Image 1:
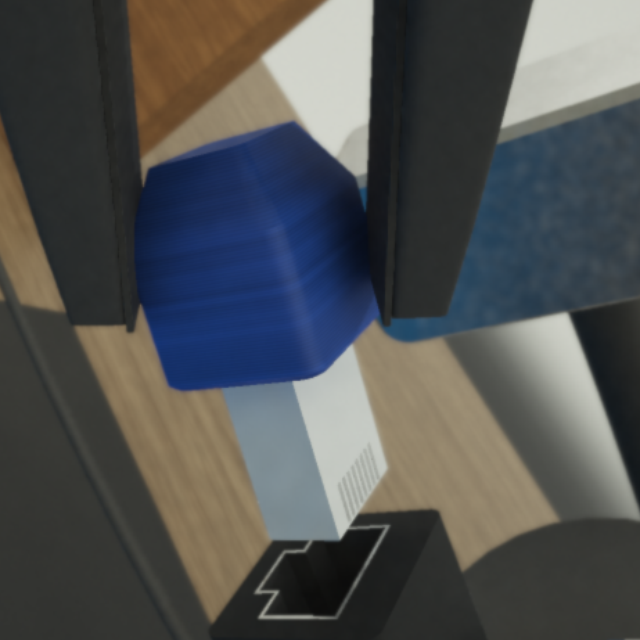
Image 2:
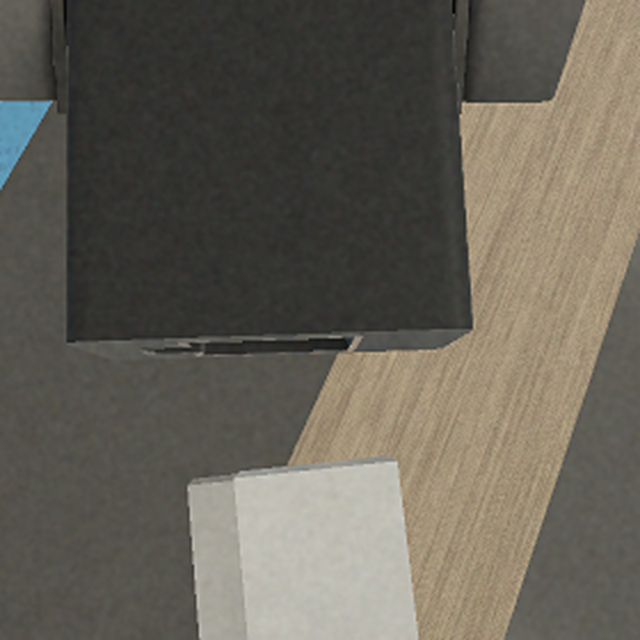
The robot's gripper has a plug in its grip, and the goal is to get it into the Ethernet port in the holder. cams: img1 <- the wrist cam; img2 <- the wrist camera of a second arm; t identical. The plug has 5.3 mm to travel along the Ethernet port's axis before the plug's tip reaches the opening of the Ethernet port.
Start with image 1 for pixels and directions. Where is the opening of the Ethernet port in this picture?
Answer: (326, 570)

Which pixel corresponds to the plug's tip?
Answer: (331, 505)

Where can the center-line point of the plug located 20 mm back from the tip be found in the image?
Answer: (267, 291)

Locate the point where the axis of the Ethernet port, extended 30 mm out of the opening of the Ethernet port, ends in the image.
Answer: (197, 260)

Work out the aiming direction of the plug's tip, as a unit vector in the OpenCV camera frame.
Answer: [0.29, 0.93, 0.21]

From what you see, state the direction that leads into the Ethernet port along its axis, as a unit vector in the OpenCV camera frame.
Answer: [0.37, 0.90, 0.22]

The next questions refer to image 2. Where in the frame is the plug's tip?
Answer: (317, 467)

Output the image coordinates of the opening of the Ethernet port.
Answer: (273, 346)

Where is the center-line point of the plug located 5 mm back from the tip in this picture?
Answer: (330, 588)

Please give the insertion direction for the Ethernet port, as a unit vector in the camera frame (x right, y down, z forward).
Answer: [-0.03, -0.96, 0.26]

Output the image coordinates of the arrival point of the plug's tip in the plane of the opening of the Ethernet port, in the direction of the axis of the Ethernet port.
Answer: (312, 342)

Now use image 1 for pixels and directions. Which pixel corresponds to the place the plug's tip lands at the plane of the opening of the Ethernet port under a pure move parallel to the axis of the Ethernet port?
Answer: (352, 556)

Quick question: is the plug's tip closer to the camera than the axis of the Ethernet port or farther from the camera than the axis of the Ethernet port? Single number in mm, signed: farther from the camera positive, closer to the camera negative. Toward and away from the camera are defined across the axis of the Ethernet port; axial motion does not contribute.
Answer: +0.5

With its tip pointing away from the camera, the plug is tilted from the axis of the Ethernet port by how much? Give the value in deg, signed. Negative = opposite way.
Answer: 0

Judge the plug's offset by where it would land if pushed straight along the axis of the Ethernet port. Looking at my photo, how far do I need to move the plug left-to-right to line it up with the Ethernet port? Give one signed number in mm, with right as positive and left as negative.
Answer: -2.6 mm

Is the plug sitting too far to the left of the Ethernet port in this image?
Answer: No

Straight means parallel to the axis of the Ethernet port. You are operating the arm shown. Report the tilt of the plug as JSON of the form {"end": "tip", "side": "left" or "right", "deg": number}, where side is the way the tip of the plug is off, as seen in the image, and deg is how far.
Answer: {"end": "tip", "side": "left", "deg": 5}

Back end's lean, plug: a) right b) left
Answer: a

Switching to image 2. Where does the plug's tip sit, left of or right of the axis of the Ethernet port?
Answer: right

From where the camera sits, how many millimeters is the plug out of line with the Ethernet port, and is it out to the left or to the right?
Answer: 1.8 mm, to the right

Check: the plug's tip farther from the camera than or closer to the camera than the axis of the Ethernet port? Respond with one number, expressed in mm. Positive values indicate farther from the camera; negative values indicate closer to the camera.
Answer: -1.9
